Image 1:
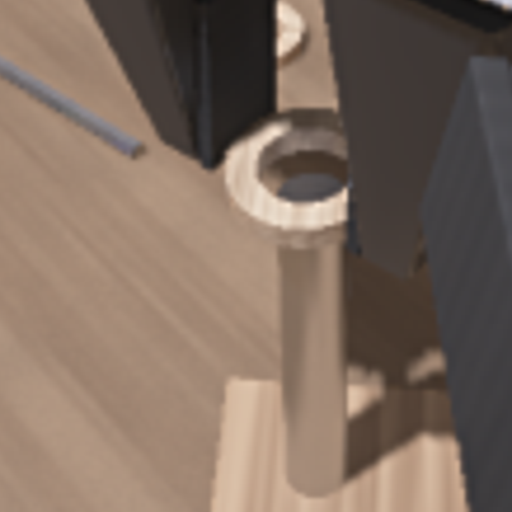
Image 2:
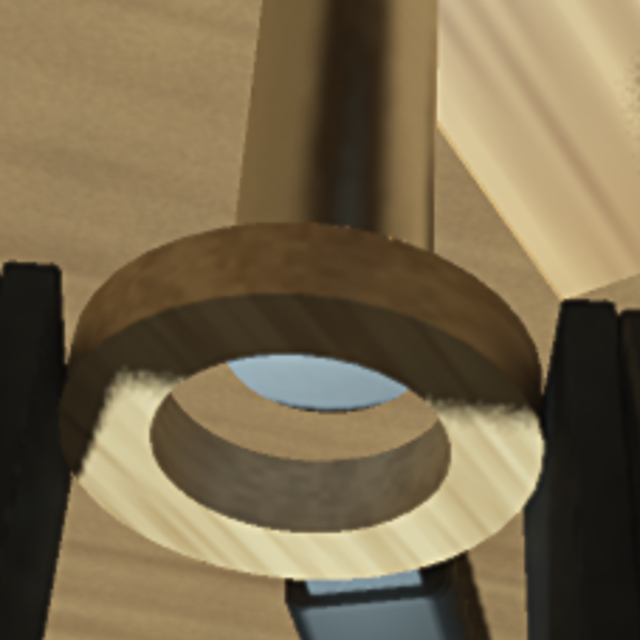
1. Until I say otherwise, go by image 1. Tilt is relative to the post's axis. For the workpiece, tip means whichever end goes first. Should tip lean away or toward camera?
toward
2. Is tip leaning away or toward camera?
away
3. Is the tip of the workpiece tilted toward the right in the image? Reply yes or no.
yes
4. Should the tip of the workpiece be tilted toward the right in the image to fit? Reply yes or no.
no
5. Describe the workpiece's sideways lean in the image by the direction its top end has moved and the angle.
Left, 3°
